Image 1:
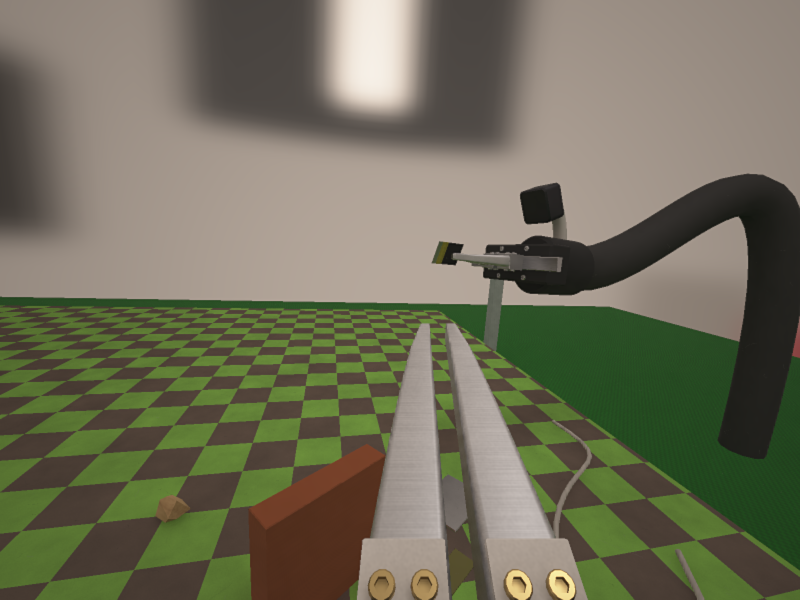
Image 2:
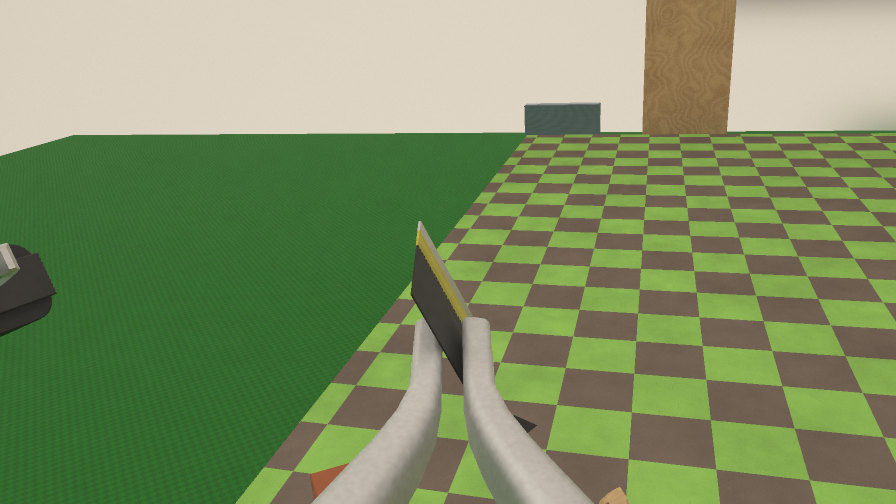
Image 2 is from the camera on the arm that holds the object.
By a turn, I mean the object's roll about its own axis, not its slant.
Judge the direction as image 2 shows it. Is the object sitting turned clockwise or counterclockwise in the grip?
counterclockwise

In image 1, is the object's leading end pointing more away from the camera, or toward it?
toward
